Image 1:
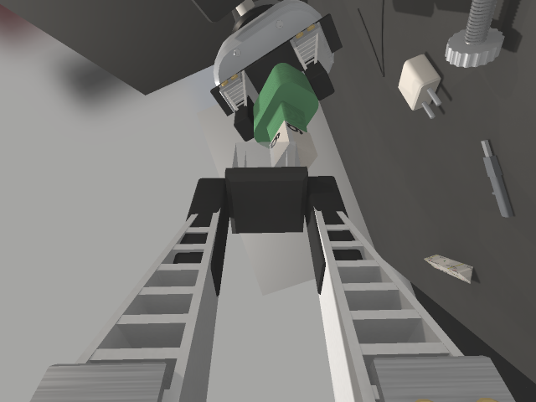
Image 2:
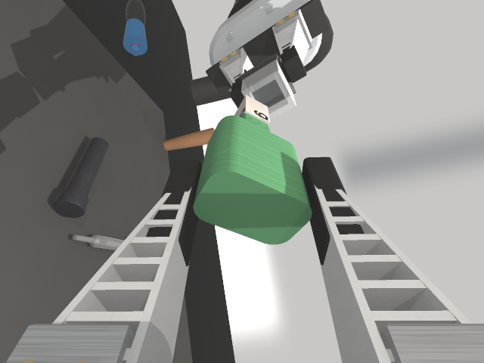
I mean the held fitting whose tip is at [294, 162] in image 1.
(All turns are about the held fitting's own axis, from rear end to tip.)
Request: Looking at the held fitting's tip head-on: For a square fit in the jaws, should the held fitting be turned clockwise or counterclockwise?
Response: clockwise
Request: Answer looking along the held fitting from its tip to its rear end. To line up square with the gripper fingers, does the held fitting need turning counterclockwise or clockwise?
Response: clockwise
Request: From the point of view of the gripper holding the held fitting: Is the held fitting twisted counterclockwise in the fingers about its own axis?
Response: no
